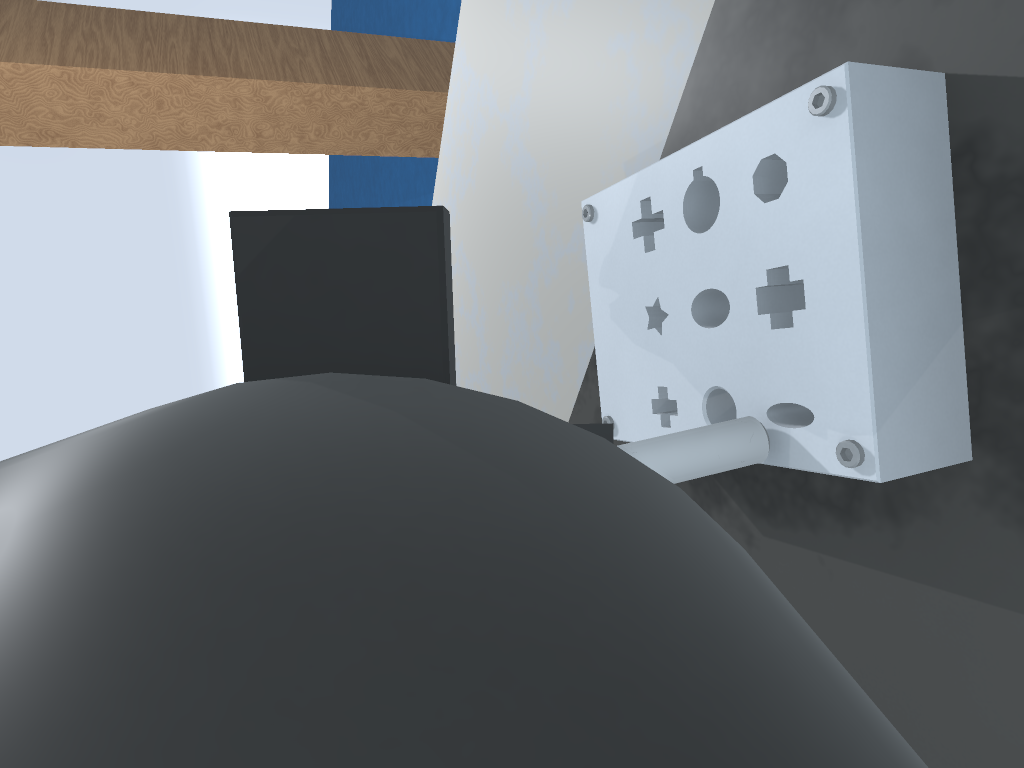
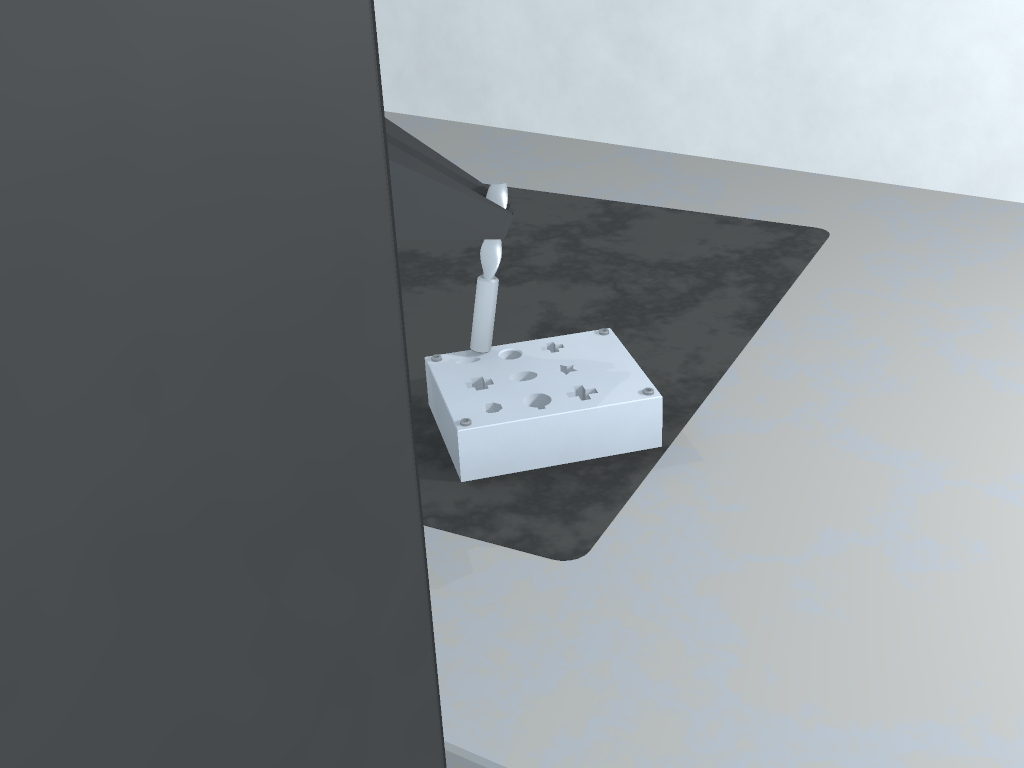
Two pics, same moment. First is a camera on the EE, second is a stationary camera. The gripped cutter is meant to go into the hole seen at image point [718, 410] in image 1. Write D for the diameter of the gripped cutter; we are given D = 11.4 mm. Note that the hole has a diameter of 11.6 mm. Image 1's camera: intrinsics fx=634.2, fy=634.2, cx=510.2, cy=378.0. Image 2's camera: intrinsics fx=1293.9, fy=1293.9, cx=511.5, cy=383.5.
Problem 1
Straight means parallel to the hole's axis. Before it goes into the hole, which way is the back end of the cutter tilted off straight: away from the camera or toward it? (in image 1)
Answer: The back end is tilted 11° away from the camera.
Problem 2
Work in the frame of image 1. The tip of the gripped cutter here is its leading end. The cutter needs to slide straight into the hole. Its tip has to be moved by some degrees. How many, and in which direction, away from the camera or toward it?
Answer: 11 degrees, away from the camera.
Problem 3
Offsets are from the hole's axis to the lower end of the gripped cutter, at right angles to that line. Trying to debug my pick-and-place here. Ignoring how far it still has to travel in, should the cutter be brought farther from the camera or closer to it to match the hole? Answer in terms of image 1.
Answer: Farther
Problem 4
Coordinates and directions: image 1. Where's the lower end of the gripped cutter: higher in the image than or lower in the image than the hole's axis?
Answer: Lower
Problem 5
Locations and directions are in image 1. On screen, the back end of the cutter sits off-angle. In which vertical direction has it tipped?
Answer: Down
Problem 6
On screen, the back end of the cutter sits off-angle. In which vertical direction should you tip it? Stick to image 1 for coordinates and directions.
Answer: Up
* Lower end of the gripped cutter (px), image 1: [758, 438]
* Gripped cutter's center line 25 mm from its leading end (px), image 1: [663, 460]
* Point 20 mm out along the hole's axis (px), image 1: [656, 420]
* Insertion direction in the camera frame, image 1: [0.92, -0.11, 0.39]
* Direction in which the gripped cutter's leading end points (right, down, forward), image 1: [0.96, -0.19, 0.21]
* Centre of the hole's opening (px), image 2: [510, 354]
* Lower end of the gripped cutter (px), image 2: [480, 350]
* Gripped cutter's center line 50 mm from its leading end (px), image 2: [490, 261]
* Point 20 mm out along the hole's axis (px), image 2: [508, 320]
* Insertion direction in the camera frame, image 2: [0.05, 0.88, 0.47]
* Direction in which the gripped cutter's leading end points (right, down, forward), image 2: [-0.11, 0.93, 0.36]
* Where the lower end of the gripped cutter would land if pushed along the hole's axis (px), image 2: [480, 353]
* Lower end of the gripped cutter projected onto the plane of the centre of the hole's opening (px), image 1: [764, 437]
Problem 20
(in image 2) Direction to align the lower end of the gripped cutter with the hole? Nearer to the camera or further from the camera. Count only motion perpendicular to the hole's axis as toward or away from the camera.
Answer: Nearer
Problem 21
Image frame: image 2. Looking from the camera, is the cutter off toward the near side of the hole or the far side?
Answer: Far side
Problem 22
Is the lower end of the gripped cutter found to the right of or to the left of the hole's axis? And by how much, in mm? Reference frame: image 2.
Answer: Left, 16.1 mm
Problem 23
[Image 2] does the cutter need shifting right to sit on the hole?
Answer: yes
